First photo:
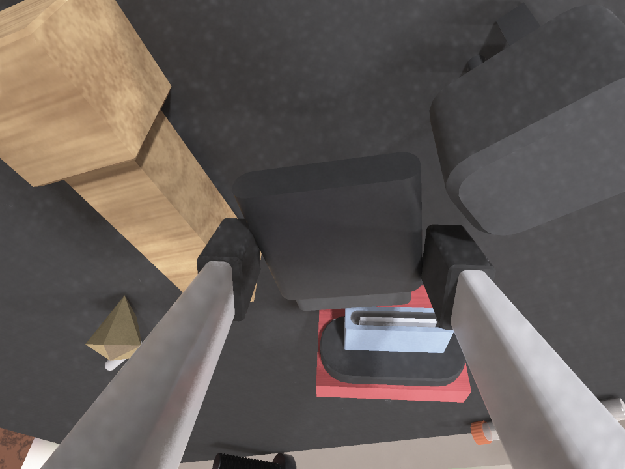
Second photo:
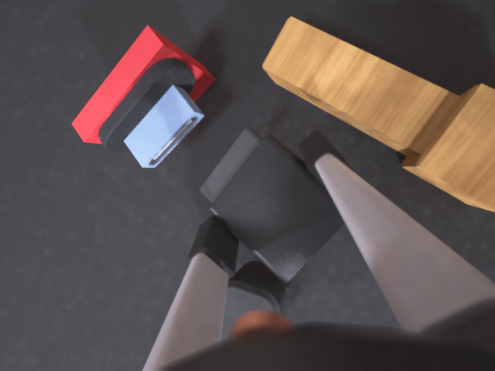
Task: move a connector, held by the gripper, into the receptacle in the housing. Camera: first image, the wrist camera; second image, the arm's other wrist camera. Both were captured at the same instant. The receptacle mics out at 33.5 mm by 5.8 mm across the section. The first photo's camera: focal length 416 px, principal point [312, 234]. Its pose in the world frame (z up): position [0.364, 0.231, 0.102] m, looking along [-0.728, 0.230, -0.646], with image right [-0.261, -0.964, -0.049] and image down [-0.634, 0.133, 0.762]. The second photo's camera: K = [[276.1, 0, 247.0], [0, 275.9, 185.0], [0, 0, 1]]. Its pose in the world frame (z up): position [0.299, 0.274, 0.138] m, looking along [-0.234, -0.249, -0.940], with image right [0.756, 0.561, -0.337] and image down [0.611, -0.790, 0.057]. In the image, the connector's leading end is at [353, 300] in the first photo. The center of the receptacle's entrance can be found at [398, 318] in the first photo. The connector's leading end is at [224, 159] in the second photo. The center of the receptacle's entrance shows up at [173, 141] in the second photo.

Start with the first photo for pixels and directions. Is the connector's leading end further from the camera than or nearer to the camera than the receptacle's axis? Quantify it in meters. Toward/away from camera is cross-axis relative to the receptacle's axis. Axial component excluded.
0.0119 m nearer
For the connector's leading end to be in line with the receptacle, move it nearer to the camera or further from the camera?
further
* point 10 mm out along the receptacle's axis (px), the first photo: [402, 303]
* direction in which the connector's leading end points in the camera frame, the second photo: [-0.72, -0.66, 0.22]
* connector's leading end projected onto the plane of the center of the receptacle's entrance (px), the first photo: [350, 339]
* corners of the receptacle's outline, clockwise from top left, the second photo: [193, 115], [200, 118], [155, 165], [146, 165]
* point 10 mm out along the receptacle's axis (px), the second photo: [185, 158]
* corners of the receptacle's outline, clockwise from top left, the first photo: [350, 310], [445, 312], [447, 327], [351, 324]
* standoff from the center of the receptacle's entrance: 0.0256 m
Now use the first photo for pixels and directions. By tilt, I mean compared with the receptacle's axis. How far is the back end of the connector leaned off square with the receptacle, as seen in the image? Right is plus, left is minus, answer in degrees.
-10°
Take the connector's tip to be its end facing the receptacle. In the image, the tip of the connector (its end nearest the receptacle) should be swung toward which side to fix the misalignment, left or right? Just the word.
left
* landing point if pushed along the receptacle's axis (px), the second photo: [187, 112]
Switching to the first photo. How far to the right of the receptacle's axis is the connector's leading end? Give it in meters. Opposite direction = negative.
-0.0149
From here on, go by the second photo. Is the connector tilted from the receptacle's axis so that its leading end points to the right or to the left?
left
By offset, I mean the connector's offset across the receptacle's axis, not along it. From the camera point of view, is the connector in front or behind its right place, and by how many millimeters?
In front, 14.2 mm
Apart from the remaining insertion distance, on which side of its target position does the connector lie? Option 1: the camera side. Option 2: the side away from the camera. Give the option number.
1
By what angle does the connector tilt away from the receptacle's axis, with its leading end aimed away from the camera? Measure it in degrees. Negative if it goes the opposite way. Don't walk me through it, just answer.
4
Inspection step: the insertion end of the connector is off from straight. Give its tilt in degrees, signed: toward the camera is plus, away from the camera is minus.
-4°
